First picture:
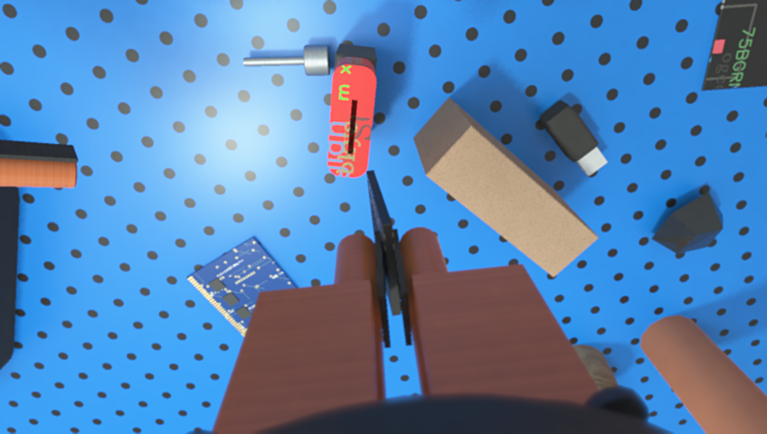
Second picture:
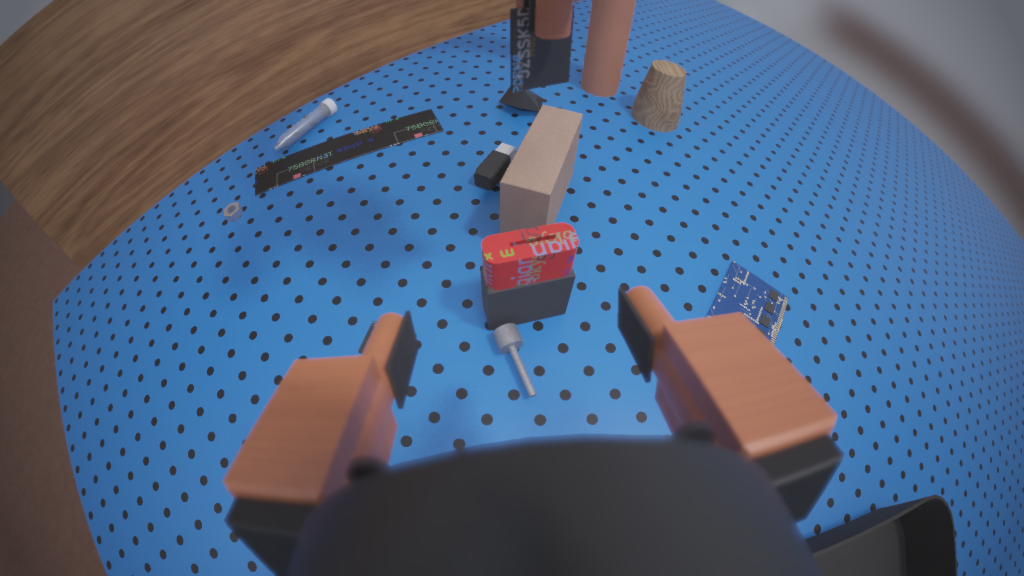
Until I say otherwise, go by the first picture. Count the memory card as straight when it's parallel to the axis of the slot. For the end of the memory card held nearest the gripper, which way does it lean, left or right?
right
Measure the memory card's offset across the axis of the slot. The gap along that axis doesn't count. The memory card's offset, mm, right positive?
8 mm
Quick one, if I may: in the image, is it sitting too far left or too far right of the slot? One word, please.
right
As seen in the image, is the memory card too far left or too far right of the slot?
Too far right
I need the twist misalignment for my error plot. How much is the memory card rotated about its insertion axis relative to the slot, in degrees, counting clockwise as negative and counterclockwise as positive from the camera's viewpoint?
12°
